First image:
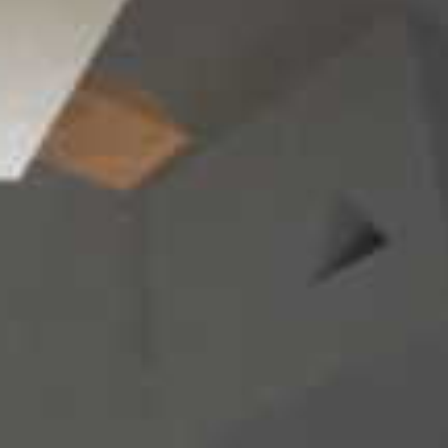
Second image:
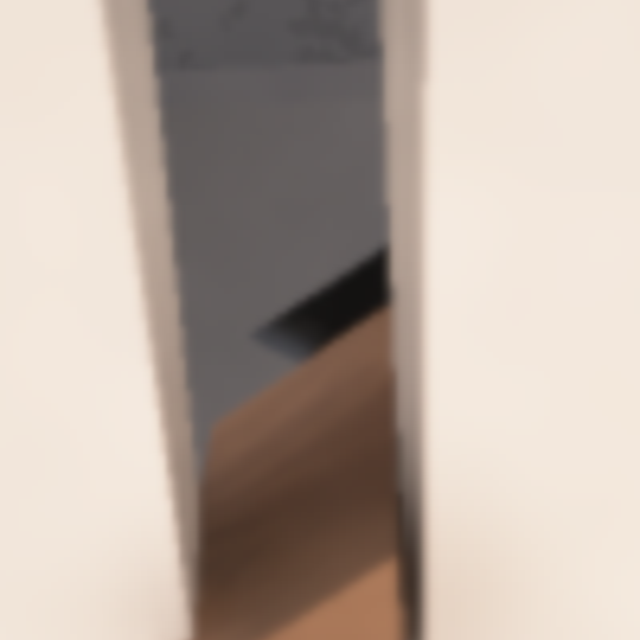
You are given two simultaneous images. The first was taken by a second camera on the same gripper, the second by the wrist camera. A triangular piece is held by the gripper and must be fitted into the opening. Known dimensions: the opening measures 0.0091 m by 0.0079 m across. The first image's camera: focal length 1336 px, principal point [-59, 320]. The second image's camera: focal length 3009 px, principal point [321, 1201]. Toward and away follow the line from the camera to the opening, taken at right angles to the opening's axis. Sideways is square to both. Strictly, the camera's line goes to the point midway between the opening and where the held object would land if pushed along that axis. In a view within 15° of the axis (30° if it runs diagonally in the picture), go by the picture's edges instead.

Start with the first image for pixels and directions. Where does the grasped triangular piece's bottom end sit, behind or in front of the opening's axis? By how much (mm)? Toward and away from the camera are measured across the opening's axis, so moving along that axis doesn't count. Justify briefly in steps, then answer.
Tip at [154, 141], opening at [345, 240]
Gap along the axis ≈ 21.4 mm
Pushed straight in, it lands at [347, 229]
Its miss has a component of 2.7 px away from the viewer
Scale that way ≈ 7.82 px/mm
Offset = 2.7 / 7.82 = 0.3 mm
So: Behind, 0.3 mm
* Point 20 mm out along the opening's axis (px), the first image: [166, 159]
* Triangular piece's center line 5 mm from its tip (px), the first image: [103, 119]
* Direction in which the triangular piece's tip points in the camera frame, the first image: [0.86, 0.29, 0.42]
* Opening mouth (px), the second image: [365, 331]
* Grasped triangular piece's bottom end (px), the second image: [339, 416]
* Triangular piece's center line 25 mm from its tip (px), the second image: [325, 605]
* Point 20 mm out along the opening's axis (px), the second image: [362, 418]
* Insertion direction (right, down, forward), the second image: [0.02, -0.43, 0.90]
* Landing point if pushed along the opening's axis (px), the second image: [345, 323]

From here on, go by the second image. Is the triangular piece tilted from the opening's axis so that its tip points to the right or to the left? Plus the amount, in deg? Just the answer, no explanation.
0 degrees
